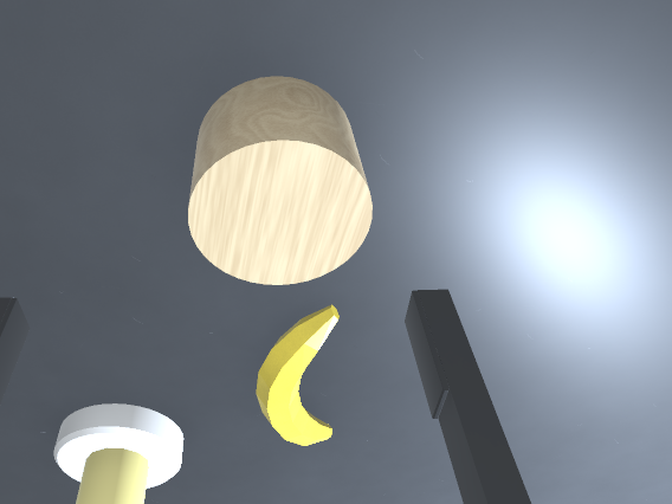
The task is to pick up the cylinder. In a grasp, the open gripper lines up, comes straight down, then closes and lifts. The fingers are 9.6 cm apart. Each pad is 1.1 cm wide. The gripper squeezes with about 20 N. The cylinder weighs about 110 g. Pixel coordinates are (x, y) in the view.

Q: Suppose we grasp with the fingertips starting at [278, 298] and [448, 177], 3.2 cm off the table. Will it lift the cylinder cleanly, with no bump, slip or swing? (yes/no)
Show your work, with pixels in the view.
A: Way in: clear.
Between the pads: nothing. They close 0.4 cm to the side of it.
Answer: no
